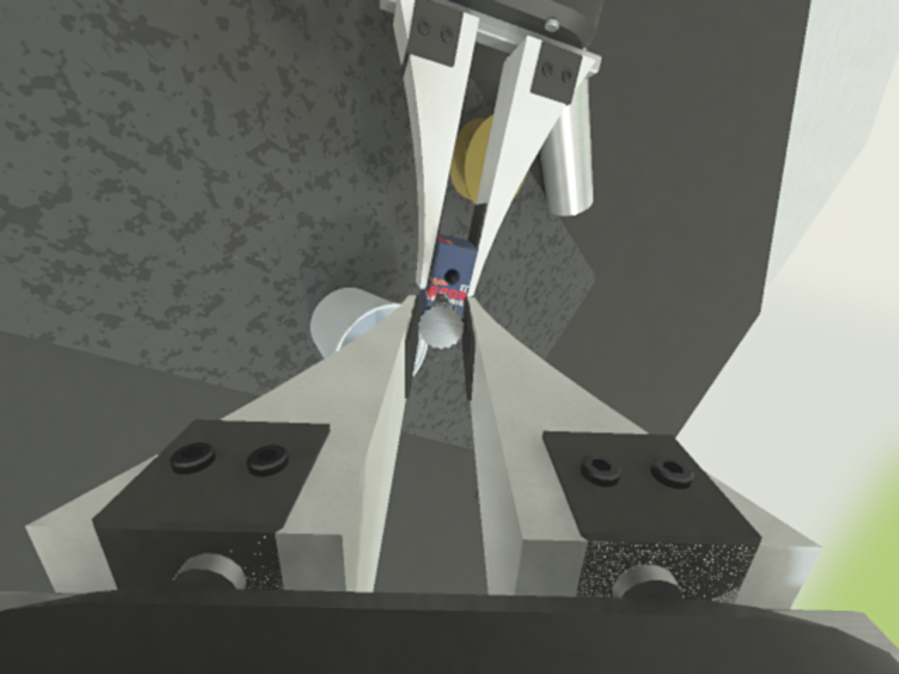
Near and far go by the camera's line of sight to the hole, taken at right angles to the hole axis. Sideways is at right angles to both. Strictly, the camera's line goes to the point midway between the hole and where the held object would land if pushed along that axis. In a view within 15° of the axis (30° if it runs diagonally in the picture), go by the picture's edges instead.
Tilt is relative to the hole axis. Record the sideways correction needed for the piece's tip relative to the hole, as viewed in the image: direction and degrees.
Left, 7°
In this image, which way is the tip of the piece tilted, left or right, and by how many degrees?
Right, 7 degrees
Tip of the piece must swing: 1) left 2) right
1
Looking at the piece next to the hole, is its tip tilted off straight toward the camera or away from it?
Its tip is tilted off away from the camera.
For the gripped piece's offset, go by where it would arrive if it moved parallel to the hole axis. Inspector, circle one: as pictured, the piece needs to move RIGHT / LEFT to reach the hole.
Right
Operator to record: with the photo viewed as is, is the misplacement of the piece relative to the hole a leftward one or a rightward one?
Leftward
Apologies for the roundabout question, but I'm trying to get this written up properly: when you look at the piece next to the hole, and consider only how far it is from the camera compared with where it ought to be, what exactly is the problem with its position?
It's too far from the camera
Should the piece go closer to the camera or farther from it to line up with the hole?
Closer
